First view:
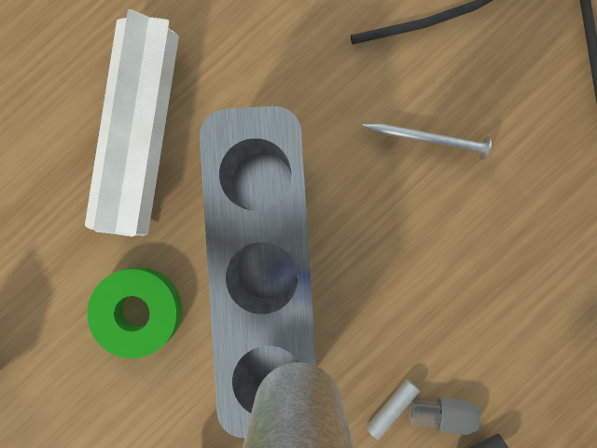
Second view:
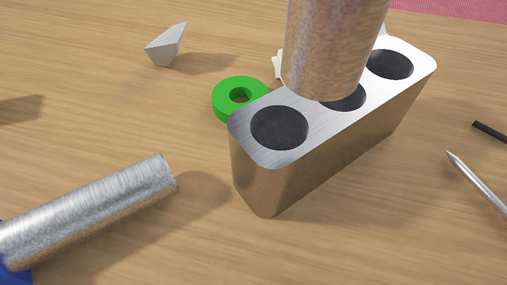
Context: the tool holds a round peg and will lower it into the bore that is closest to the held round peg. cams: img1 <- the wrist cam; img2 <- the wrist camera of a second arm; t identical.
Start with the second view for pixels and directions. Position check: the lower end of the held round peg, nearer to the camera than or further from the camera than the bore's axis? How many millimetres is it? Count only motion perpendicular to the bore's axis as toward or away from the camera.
Nearer, 5.2 mm
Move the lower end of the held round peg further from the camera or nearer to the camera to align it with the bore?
Further
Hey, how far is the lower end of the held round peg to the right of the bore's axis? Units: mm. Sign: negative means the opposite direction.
+12.9
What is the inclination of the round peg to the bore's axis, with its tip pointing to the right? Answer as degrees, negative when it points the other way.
0
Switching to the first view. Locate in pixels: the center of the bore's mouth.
[268, 381]
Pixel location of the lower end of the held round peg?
[298, 404]
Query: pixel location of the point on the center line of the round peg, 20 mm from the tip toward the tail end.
[298, 430]
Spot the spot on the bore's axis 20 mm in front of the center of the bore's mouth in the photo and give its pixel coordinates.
[265, 399]
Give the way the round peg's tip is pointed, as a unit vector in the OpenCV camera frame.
[0.00, 0.00, 1.00]
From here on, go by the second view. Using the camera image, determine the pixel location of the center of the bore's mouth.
[279, 126]
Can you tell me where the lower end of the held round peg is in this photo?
[318, 76]
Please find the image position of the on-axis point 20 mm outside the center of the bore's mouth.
[282, 99]
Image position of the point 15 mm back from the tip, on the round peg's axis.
[326, 43]
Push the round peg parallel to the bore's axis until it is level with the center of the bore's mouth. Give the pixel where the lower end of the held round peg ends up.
[302, 138]
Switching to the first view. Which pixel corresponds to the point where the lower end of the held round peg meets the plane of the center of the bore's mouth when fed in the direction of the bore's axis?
[298, 368]
